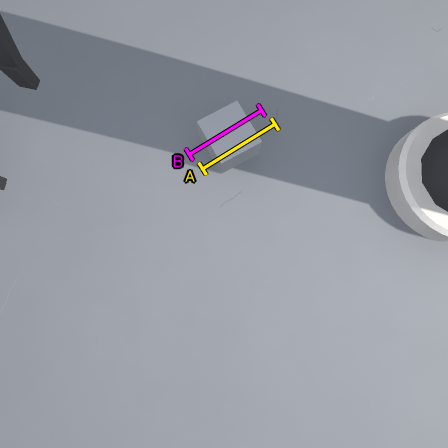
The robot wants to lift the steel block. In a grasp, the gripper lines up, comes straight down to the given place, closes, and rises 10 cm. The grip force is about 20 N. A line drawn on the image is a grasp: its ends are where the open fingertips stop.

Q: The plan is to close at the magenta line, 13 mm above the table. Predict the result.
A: It's held firmly, and lifts cleanly.
